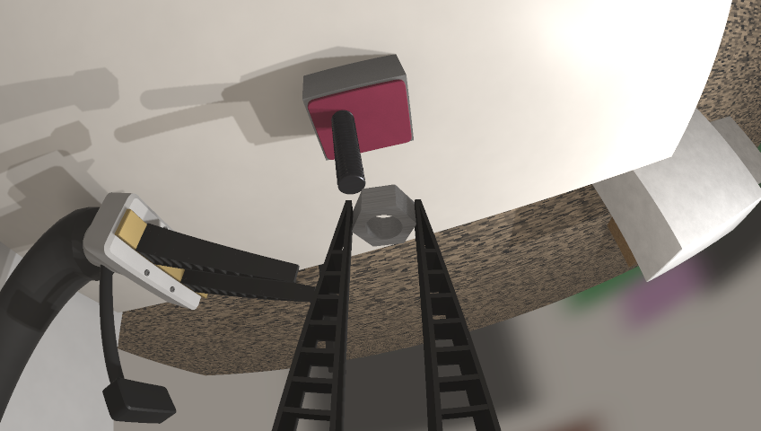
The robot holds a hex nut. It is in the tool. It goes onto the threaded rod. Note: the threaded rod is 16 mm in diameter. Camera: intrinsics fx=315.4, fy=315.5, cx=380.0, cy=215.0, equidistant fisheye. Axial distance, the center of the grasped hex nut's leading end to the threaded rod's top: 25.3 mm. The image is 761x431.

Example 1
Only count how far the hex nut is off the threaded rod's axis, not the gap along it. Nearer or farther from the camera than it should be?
nearer
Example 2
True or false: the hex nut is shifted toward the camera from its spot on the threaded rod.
True
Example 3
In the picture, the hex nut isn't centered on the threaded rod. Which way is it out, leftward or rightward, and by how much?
Rightward, 14.1 mm
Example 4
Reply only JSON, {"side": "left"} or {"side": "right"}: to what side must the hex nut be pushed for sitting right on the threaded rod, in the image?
{"side": "left"}
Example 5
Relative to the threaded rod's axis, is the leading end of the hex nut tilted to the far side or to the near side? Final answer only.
far side
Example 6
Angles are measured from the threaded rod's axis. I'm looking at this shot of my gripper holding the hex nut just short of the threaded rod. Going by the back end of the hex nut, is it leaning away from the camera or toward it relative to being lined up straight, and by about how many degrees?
Toward the camera, 7°
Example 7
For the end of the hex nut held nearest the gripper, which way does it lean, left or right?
left
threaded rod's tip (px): (351, 185)
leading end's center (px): (383, 205)
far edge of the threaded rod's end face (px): (353, 194)
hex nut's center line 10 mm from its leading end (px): (383, 221)
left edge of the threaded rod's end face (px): (338, 188)
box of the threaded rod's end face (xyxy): [338, 176, 364, 194]
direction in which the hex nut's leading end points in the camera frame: [0.00, -0.74, 0.68]
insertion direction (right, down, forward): [-0.16, -0.79, 0.58]
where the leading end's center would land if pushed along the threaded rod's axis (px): (375, 168)
